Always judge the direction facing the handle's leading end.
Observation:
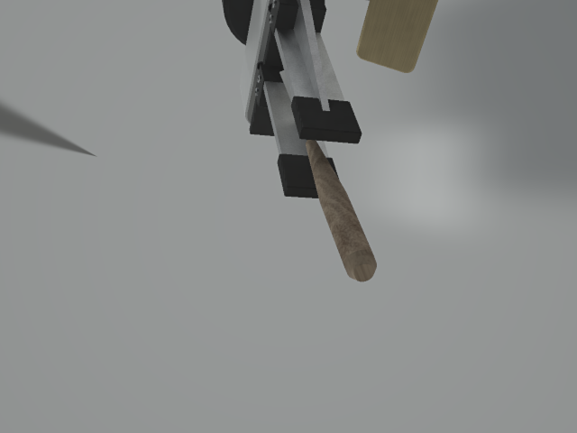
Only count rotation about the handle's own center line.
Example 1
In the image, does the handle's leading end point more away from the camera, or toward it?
Toward

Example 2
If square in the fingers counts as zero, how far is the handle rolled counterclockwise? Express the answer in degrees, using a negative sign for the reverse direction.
30.4

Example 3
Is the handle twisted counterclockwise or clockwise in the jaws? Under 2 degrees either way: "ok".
Counterclockwise
